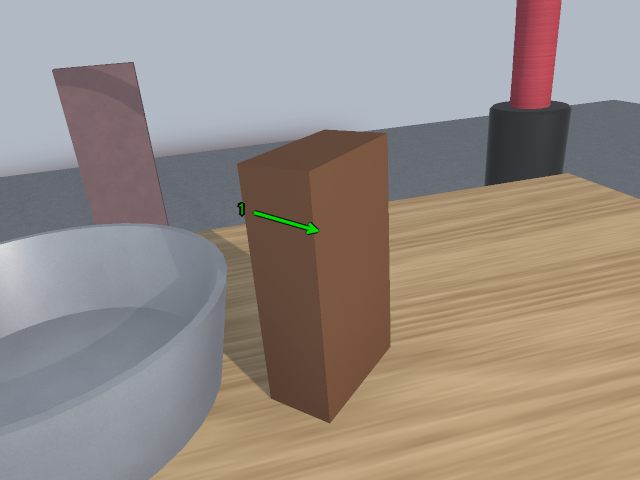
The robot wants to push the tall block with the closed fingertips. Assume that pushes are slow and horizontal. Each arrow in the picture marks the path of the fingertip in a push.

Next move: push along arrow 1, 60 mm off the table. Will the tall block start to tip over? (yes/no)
yes
